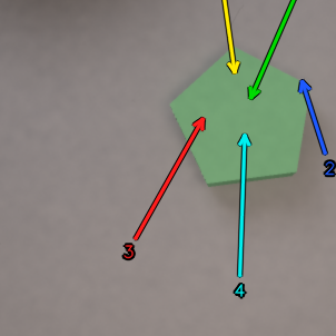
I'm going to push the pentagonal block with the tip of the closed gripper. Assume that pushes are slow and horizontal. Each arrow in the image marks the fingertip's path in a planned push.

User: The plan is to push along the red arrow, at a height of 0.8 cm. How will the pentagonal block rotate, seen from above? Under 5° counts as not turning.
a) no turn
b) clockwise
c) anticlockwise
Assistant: b
